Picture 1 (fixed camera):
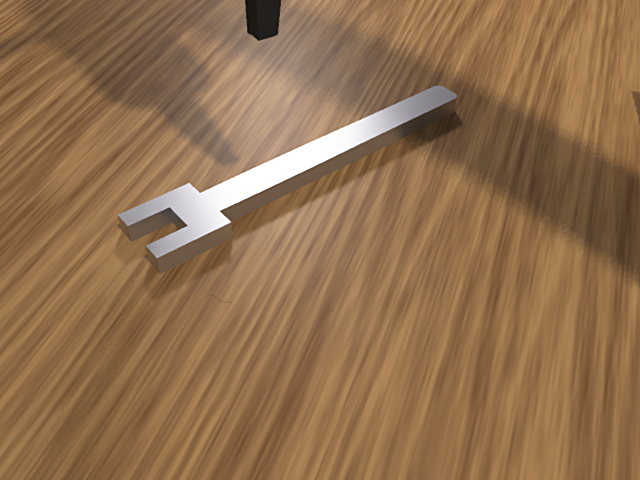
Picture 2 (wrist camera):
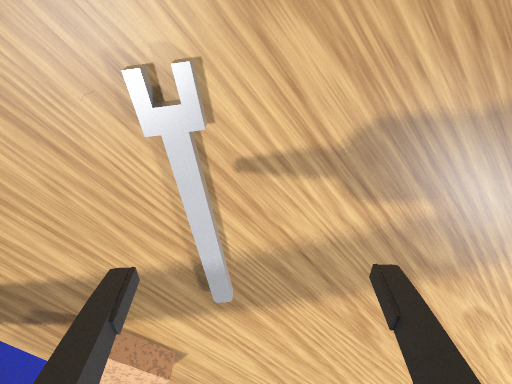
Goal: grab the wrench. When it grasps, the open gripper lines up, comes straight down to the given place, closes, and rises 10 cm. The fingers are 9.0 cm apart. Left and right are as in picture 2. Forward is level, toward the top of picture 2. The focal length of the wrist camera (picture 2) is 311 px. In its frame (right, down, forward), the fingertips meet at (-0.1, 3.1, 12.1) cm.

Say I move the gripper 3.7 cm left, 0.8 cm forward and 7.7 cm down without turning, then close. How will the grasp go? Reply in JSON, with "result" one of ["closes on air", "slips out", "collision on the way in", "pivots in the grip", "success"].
{"result": "success"}
